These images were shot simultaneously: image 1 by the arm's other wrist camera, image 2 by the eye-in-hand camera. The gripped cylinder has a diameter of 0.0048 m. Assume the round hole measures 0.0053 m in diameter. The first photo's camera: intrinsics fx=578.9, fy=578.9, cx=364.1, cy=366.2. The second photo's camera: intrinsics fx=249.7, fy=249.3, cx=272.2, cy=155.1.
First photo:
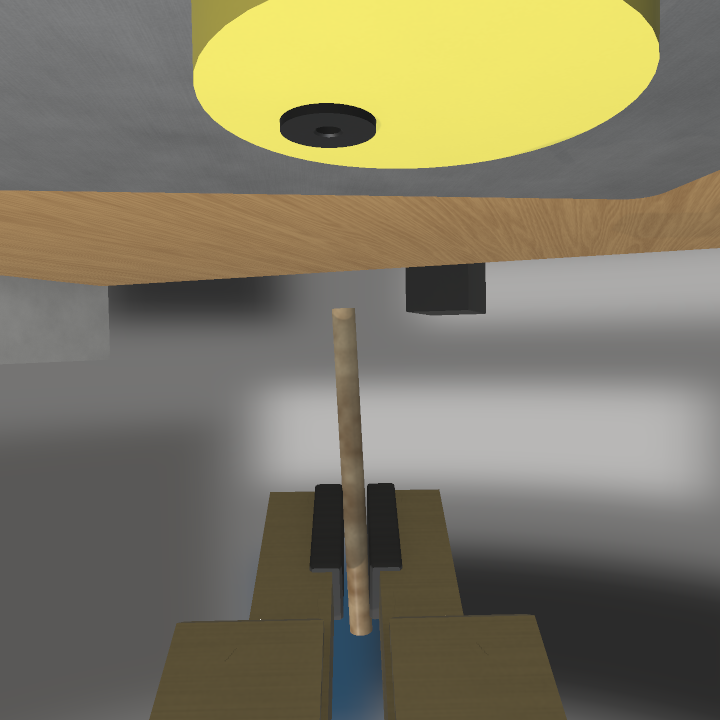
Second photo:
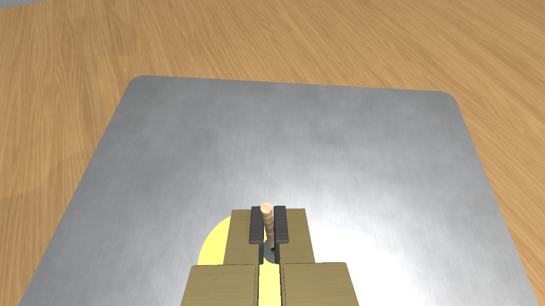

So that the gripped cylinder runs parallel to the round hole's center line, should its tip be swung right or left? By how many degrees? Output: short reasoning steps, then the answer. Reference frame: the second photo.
Tip at [271, 243]
50 mm back along its center line: [268, 221]
If it were straight, that would be at [272, 223]
The difference has a component of 4.4 px left
At about 2.1 px/mm, that's 4.4 / 2.1 = 2.1 mm
Its rear end leans asin(2.1 / 50) = 2° that way, so its tip points right
=> Left, 2 degrees
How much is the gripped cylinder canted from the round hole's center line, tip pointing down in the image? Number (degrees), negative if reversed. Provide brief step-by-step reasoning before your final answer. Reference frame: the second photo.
Tip at [271, 243]
50 mm back along its center line: [268, 221]
If it were straight, that would be at [272, 223]
The difference has a component of 2.0 px up in the image
At about 2.1 px/mm, that's 2.0 / 2.1 = 1.0 mm
Its rear end leans asin(1.0 / 50) = 1° that way, so its tip points down in the image
=> +1
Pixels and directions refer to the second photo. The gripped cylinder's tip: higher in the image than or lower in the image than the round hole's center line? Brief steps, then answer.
Tip at [271, 243], round hole at [274, 249]
Gap along the axis ≈ 37.0 mm
Pushed straight in, it lands at [271, 253]
Its miss has a component of 3.9 px down in the image
Scale that way ≈ 1.36 px/mm
Offset = 3.9 / 1.36 = 2.9 mm
=> Lower
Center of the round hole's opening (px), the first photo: [328, 131]
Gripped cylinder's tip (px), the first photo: [343, 308]
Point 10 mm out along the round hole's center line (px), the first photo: [329, 180]
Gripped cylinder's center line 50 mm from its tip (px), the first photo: [356, 544]
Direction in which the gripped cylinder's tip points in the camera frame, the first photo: [-0.05, -1.00, -0.06]
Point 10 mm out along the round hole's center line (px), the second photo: [275, 247]
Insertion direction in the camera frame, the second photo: [-0.01, 0.50, 0.86]
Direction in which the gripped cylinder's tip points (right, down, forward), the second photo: [0.03, 0.52, 0.85]
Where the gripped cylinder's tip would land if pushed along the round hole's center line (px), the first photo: [340, 126]
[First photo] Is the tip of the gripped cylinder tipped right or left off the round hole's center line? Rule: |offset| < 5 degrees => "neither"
neither
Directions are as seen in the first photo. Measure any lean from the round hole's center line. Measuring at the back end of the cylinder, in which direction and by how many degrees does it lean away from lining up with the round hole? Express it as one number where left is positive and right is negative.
-2°
